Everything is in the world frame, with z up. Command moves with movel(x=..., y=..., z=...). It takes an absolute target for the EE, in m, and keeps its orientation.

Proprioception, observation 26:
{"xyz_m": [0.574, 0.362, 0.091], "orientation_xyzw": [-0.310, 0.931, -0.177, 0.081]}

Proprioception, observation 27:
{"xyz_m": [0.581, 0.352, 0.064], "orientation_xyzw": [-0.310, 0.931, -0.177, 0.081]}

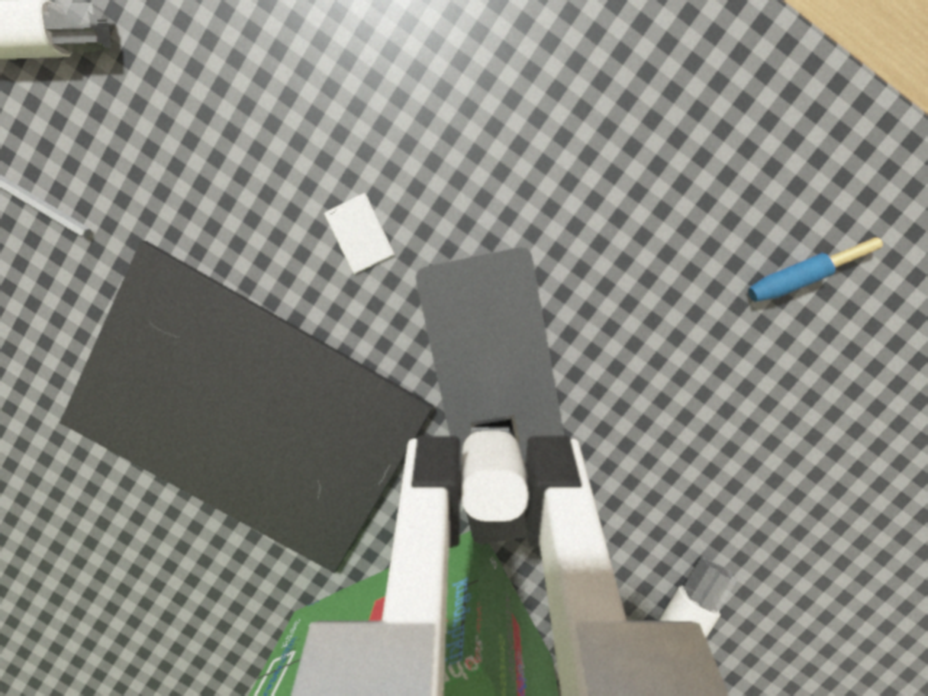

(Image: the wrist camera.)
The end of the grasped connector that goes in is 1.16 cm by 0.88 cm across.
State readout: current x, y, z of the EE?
[0.581, 0.352, 0.064]
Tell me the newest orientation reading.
[-0.310, 0.931, -0.177, 0.081]
